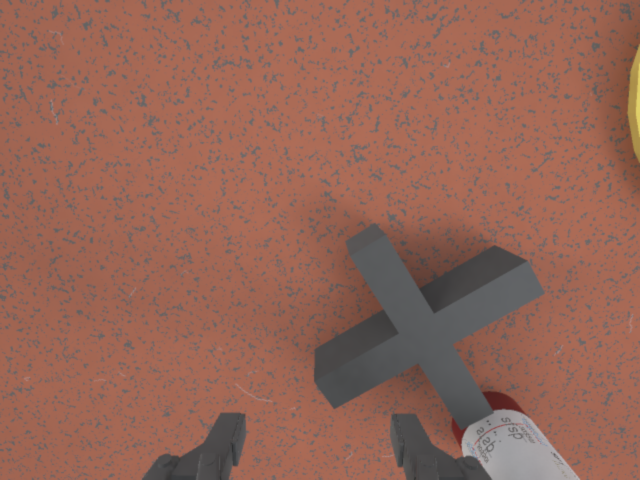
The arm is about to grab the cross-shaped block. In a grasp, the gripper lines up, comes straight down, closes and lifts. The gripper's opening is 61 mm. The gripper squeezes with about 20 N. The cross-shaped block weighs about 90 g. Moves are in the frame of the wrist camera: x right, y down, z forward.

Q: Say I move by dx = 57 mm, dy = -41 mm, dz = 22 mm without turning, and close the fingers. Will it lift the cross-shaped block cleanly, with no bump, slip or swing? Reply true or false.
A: true
